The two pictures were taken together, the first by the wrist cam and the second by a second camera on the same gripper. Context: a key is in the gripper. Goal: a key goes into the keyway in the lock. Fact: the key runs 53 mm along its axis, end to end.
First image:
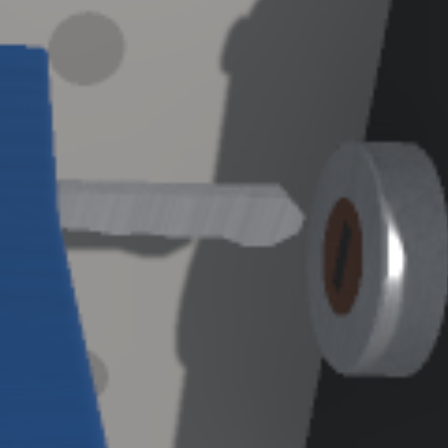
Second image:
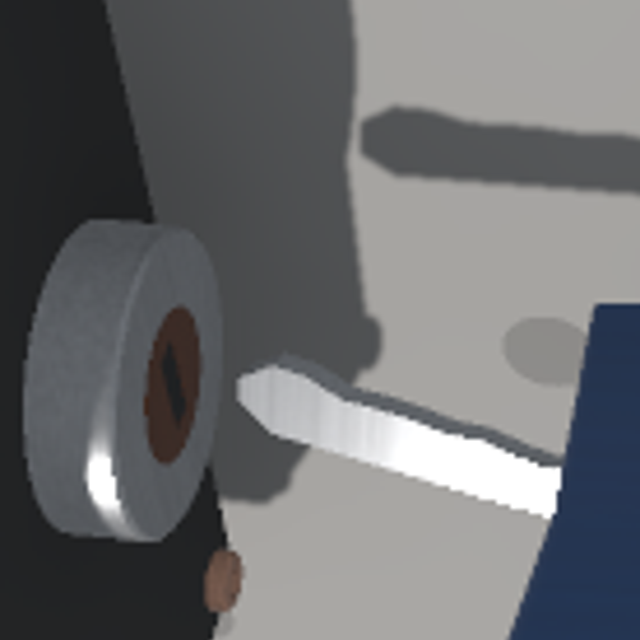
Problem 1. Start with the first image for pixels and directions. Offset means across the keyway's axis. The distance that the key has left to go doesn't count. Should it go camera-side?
Yes.
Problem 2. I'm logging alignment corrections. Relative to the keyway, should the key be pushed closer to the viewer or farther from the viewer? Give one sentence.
It should be pushed closer to the viewer.
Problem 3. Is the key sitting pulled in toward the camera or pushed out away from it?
Pushed out away from the camera, 2 mm.
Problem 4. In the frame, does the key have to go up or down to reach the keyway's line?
It has to go down in the frame.
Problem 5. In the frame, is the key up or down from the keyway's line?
It's up from the line in the frame.
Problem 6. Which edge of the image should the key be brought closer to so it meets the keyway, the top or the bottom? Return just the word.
bottom
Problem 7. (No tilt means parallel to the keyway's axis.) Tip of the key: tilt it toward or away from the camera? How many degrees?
Toward, 11°
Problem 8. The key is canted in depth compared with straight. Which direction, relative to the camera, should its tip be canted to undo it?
Toward the camera
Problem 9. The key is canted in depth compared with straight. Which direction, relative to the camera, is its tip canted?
Away from the camera
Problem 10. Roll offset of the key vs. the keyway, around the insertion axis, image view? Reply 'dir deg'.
cw 12
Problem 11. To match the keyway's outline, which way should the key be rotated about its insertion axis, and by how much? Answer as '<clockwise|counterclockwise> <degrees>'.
counterclockwise 12
